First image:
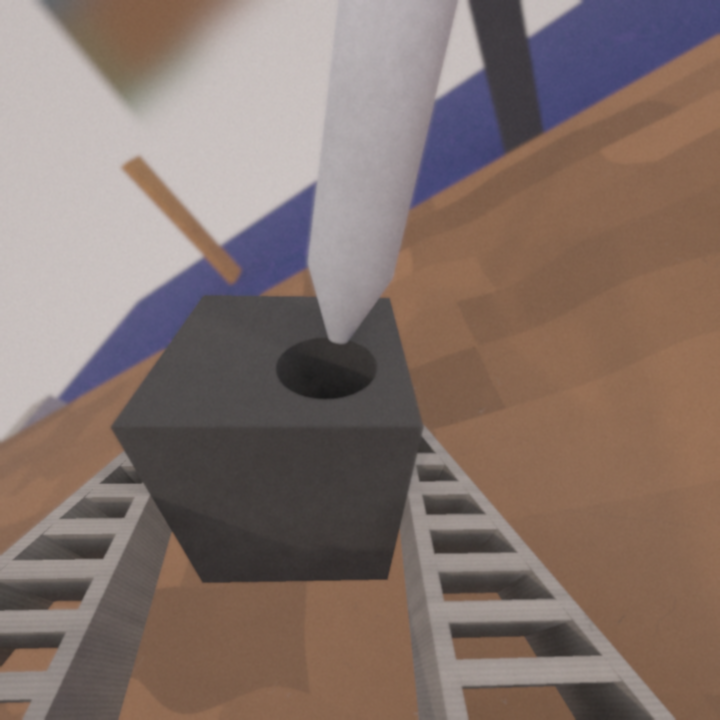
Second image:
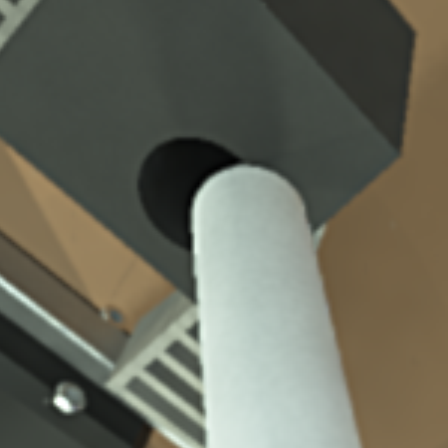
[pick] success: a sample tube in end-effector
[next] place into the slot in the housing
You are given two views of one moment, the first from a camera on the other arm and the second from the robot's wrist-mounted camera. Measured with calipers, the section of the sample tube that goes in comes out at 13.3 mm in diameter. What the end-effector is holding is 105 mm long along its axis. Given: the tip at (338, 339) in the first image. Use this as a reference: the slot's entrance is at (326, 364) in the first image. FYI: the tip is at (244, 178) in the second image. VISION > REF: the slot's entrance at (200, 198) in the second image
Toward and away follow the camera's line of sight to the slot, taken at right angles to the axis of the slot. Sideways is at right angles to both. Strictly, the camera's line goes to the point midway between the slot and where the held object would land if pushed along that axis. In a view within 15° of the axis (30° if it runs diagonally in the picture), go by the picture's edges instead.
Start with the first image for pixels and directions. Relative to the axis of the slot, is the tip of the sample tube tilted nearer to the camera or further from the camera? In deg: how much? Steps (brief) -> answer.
If it were straight, the sample tube would be seen about 57° from end-on
It's seen about 66° from end-on
Its tail end leans 66 - 57 = 9° further from the camera, so its tip points nearer to the camera
Final answer: 9 degrees nearer
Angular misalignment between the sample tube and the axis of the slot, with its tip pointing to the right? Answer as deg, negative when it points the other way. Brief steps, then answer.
Tip at (338, 339)
30 mm back along its center line: (374, 131)
If it were straight, that would be at (340, 125)
The difference has a component of 37.4 px to the right
At about 8.05 px/mm, that's 37.4 / 8.05 = 4.6 mm
Its tail end leans asin(4.6 / 30) = 9° that way, so its tip points to the left
Final answer: -9
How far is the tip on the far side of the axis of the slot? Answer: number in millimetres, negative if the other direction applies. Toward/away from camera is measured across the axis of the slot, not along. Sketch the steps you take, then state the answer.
The first image: tip at (338, 339), slot at (326, 364)
The second image: tip at (244, 178), slot at (200, 198)
Let g be the gap along the axis, d the offset away from the first image's camera, and s the offset to the right in the first image
s ≈ 1.9 mm
In the first image it looks 4.4 mm out along the axis: 0.79 g + 0.61 d - 0.01 s = 4.4
In the second image it looks -4.8 mm out along the axis: 0.47 g - 0.84 d + 0.26 s = -4.8
Solving: g = 0.5 mm, d = 6.6 mm
Final answer: 6.6
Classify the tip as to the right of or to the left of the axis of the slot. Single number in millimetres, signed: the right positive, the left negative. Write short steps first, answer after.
Tip at (338, 339), slot at (326, 364)
Gap along the axis ≈ 0.5 mm
Pushed straight in, it lands at (338, 341)
Its miss has a component of 11.5 px to the right
Scale that way ≈ 6.08 px/mm
Offset = 11.5 / 6.08 = 1.9 mm
Final answer: 1.9
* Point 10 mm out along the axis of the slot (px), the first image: (325, 307)
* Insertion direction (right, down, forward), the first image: [-0.03, 0.79, 0.61]
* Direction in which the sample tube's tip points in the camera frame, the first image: [-0.18, 0.87, 0.46]
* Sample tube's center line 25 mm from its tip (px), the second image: (258, 275)
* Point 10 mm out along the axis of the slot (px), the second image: (185, 234)
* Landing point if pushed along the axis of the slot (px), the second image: (244, 176)
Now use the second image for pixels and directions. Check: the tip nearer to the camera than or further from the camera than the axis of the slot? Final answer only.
Nearer
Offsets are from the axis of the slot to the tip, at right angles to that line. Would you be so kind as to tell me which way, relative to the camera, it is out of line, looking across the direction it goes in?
Toward the camera
